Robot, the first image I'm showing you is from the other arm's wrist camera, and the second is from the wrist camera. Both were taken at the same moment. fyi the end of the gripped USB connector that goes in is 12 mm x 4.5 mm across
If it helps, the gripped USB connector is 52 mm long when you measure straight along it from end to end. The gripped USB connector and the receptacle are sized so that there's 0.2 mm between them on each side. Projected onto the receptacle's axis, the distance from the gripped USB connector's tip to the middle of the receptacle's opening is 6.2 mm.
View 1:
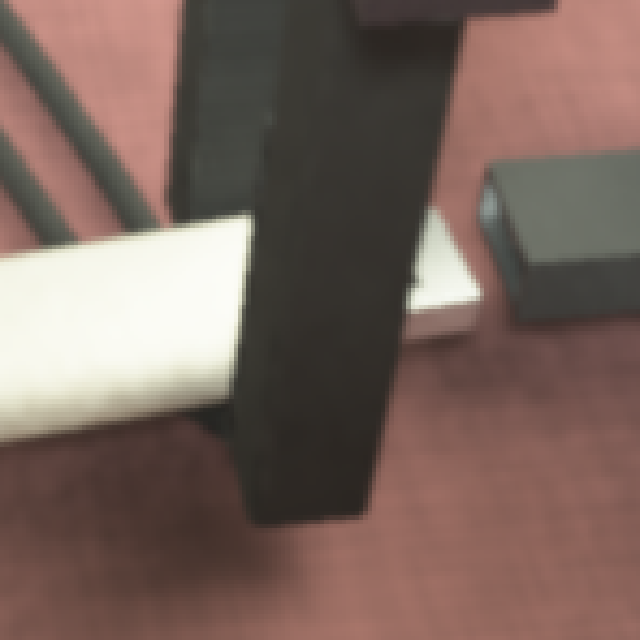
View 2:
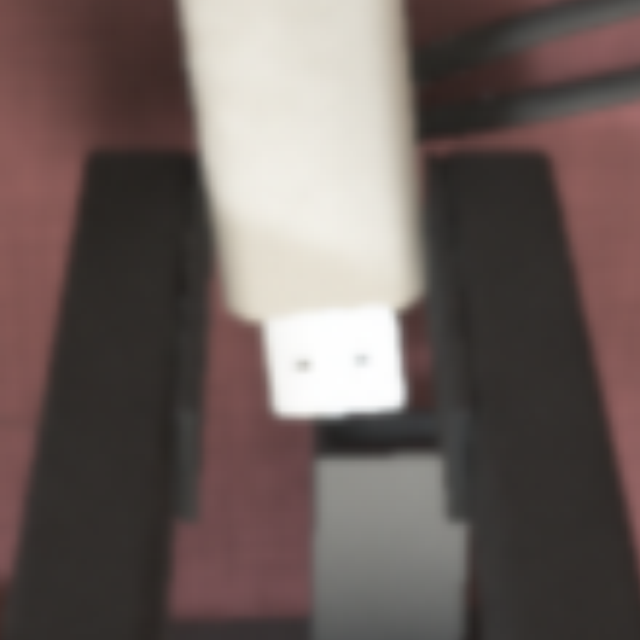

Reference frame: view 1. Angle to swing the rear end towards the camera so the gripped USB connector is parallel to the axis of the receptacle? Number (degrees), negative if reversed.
-4
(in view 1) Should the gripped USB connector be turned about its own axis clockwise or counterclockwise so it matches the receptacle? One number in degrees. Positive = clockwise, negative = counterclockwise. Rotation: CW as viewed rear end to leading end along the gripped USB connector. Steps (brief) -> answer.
Across its leading end, its midline runs from (433,223) to (478,312)
Matched to the receptacle, that would run from (432,226) to (478,310)
So it's rolled about 3° clockwise
Final answer: -3
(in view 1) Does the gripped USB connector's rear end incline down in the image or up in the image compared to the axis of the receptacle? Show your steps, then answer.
Leading end at (455,267)
30 mm back along its center line: (146,322)
If it were straight, that would be at (138,295)
The difference has a component of 28.0 px down in the image
At about 10.99 px/mm, that's 28.0 / 10.99 = 2.5 mm
Its rear end leans asin(2.5 / 30) = 5° that way, so its leading end points up in the image
Final answer: down
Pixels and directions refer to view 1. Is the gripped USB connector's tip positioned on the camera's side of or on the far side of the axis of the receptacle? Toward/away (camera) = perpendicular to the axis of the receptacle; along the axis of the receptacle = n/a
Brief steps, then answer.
View 1: leading end at (455,267), receptacle at (501,240)
View 2: leading end at (338,396), receptacle at (389,433)
Let g be the gap along the axis, d the offset away from view 1's camera, and s the offset downward in view 1
s ≈ 2.2 mm
In view 1 it looks 4.4 mm out along the axis: 0.95 g + 0.3 d = 4.4
In view 2 it looks -5.0 mm across the axis (right is positive): 0.65 d - 0.76 s = -5.0
Solving: g = 6.2 mm, d = -5.1 mm
Final answer: camera's side
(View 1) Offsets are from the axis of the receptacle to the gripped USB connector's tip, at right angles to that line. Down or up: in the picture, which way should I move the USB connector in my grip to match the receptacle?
up
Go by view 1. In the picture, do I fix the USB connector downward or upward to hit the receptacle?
Fix it upward in the picture.
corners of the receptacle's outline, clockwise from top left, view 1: (487,178), (523,264), (514,303), (480,217)
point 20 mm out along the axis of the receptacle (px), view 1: (297,258)
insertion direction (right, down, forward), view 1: [0.98, -0.10, 0.15]
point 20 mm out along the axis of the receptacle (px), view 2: (394,263)
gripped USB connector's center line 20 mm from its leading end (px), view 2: (317,220)
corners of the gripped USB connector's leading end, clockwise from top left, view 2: (276,387), (400,376), (402,405), (275,416)
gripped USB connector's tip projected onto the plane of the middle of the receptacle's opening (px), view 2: (337,447)
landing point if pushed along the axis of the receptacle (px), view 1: (519,262)
